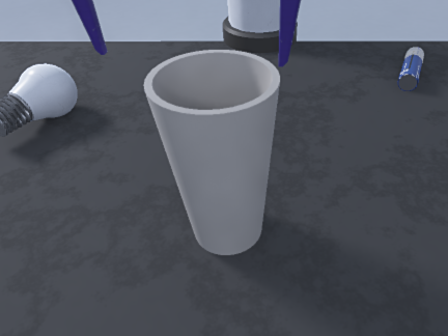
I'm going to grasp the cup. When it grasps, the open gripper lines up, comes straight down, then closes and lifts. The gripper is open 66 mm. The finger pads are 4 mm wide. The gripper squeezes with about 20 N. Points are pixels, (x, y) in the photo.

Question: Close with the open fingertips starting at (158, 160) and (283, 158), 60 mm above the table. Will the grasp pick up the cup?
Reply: Yes
